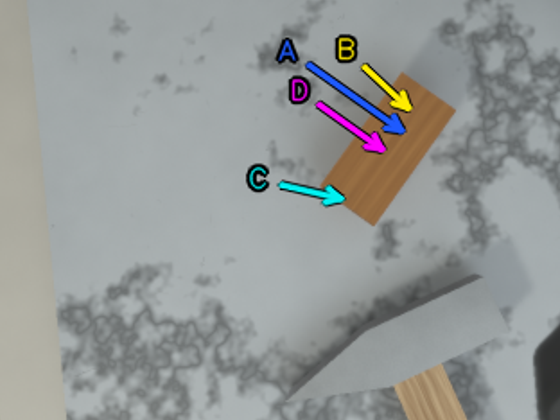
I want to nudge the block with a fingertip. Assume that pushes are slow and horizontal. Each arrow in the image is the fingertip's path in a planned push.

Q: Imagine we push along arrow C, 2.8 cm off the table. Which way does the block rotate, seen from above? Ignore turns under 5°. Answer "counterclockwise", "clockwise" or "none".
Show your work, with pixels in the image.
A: The push goes from (281, 184) to (340, 198).
In the image, it goes mostly right.
The center of mass is at (386, 151).
The push's line passes below the center of mass.
Pushing right, below the center of mass, turns it counterclockwise.
Answer: counterclockwise
